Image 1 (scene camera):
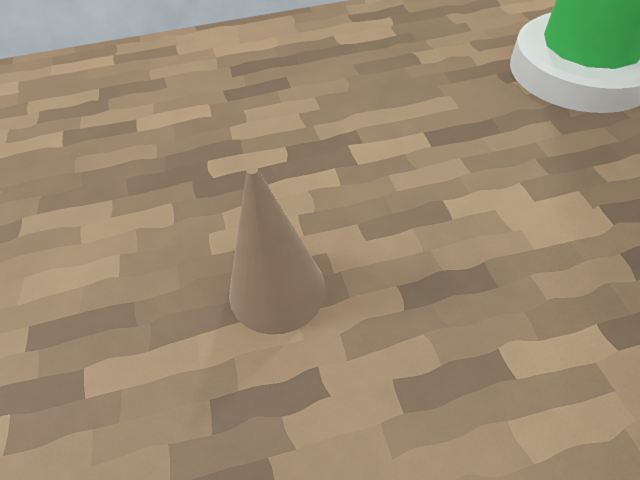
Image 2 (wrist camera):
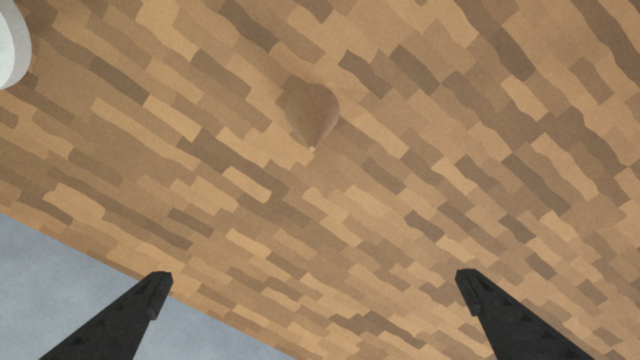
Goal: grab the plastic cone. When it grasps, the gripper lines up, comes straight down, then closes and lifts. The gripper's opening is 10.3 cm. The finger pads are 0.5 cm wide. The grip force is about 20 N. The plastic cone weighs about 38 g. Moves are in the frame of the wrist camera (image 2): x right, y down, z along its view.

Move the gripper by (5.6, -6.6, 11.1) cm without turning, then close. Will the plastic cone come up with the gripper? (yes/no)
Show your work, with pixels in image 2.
Open fingertips: (324, 134) and (476, 133)
Their height above the table: 5.3 cm
Way in: a finger hits the plastic cone at (314, 149).
Answer: no

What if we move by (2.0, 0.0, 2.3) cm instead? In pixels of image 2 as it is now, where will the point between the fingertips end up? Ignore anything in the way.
(362, 261)
